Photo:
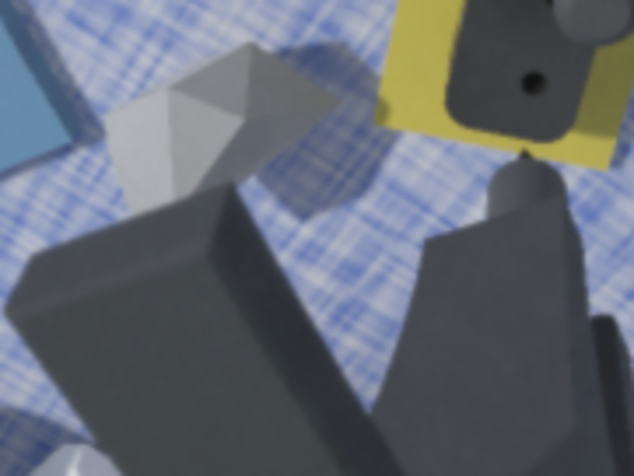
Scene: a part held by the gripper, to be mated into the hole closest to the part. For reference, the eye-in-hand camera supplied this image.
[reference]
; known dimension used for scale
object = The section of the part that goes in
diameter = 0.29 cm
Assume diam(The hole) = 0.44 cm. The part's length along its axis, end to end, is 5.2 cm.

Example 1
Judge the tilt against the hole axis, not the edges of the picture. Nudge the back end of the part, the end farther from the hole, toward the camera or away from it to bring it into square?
Away from it
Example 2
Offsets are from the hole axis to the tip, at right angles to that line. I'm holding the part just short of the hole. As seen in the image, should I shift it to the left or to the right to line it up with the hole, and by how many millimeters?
To the right, 1.7 mm
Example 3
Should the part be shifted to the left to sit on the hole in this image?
No
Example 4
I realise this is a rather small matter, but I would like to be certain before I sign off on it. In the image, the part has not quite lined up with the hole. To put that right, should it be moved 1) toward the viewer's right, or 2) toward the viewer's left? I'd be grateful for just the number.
1
